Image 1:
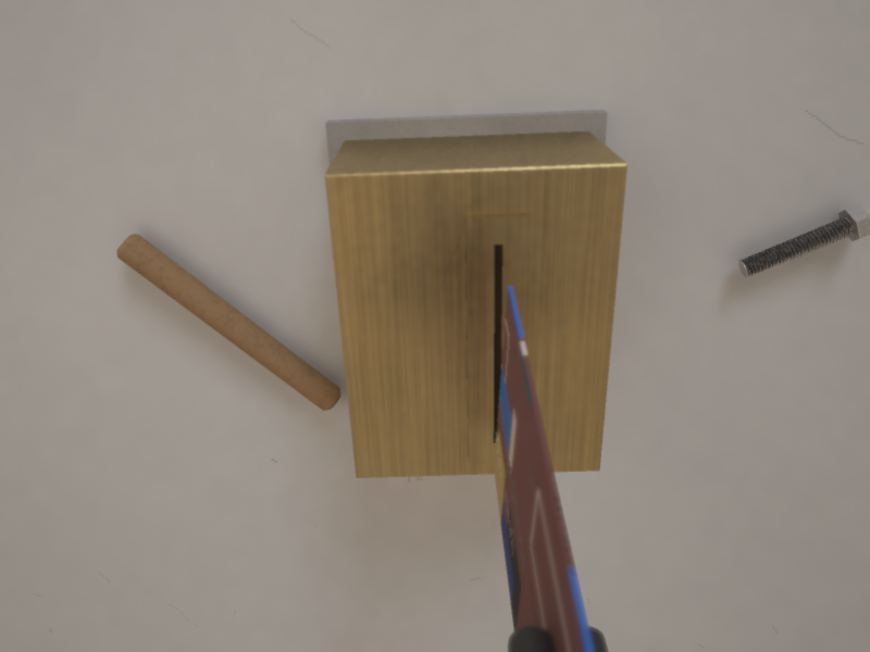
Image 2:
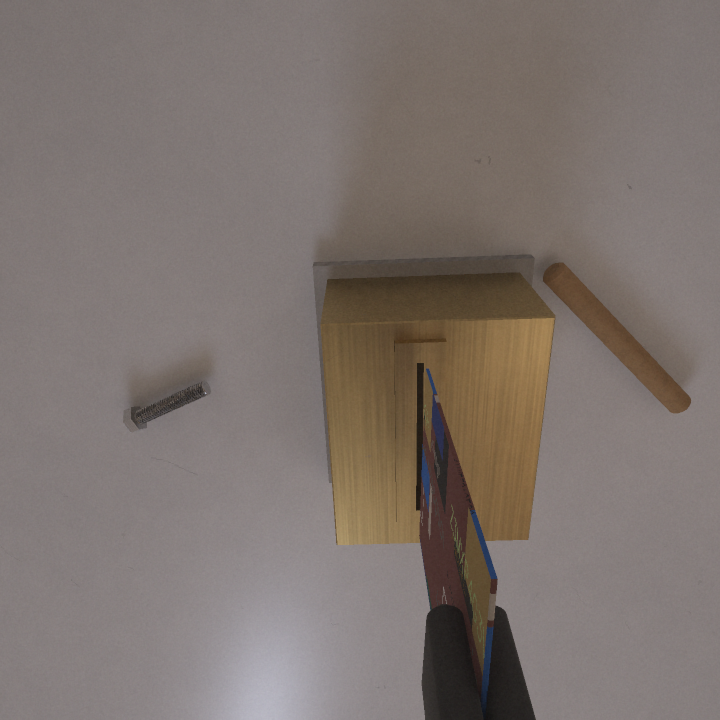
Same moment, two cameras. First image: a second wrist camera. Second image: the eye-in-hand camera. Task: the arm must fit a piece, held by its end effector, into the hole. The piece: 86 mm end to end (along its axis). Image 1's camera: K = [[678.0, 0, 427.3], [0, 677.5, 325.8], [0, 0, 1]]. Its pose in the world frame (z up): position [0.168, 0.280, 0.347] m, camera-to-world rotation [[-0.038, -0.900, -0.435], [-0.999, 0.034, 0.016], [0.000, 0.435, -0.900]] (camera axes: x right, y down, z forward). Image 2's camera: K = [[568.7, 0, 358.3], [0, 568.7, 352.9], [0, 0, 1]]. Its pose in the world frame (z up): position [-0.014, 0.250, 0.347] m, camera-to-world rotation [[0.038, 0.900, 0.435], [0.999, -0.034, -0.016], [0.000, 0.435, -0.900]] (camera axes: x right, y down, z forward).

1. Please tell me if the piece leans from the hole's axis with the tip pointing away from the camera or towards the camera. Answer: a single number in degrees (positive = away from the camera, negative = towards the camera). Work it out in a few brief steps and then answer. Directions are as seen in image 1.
If it were straight, the piece would be seen about 31° from end-on
It's seen about 39° from end-on
Its back end leans 39 - 31 = 8° away from the camera, so its tip points towards the camera
Answer: -8

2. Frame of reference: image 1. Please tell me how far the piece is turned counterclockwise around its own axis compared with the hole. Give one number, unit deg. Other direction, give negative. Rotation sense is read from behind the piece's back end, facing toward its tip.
-2

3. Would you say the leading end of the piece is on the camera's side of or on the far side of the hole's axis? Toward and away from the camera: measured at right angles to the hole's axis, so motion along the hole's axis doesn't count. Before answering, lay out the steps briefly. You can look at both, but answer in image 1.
Image 1: tip at (502, 385), hole at (497, 350)
Image 2: tip at (423, 455), hole at (419, 441)
Let g be the gap along the axis, d the offset away from image 1's camera, and s the offset to the right in image 1
s ≈ -0.6 mm
In image 1 it looks 8.1 mm out along the axis: 0.48 g + 0.88 d = 8.1
In image 2 it looks 4.1 mm out along the axis: 0.57 g - 0.82 d + 0.02 s = 4.1
Solving: g = 11.5 mm, d = 3.0 mm
Answer: far side

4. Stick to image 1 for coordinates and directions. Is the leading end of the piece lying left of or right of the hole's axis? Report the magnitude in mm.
0.6 mm left
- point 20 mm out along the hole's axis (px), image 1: (506, 393)
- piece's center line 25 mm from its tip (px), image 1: (514, 463)
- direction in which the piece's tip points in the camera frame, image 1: [-0.01, -0.56, 0.83]
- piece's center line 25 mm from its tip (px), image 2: (433, 503)
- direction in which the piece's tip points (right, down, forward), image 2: [0.01, -0.30, 0.95]
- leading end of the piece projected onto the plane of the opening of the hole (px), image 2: (419, 433)
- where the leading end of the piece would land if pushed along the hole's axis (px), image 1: (497, 361)
